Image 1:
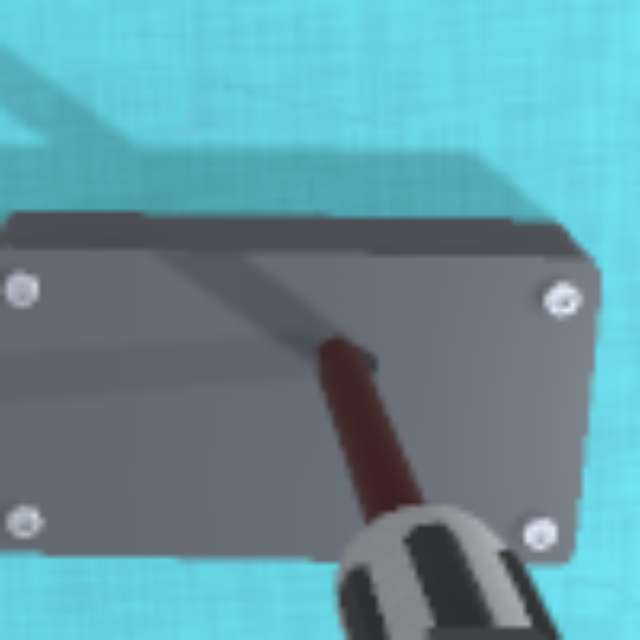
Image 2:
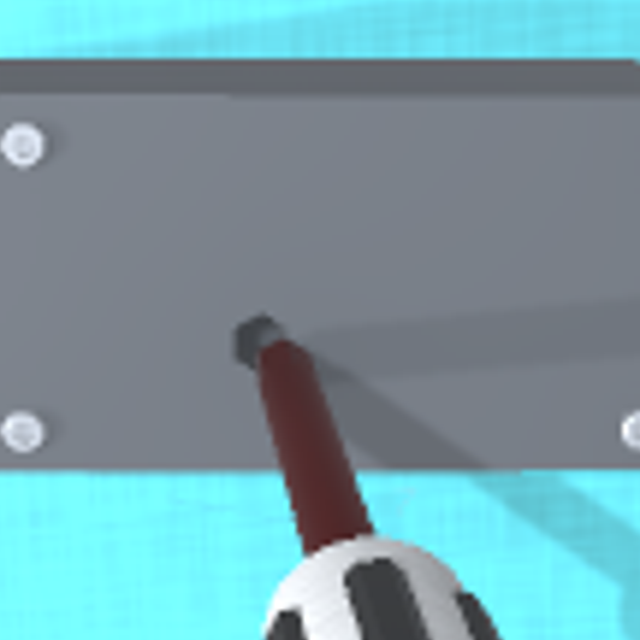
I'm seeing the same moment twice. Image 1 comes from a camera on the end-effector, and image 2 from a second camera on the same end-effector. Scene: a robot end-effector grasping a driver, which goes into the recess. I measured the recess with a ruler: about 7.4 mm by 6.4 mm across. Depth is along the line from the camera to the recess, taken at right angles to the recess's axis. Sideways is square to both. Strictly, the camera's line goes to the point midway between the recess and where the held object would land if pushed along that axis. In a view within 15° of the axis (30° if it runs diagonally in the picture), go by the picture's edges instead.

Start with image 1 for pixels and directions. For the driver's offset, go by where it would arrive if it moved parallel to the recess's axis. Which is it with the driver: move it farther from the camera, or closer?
Move it farther from the camera, 2.7 mm.
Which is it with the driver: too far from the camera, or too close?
Too close to the camera, 2.7 mm.
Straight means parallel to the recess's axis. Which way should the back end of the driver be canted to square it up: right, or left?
It should be canted left.
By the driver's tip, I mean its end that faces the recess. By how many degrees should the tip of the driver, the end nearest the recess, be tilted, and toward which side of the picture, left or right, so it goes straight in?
2° to the right
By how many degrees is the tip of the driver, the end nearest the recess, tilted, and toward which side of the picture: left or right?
2° to the left
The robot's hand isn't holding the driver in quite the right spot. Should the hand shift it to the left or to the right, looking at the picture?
It should shift it to the right.
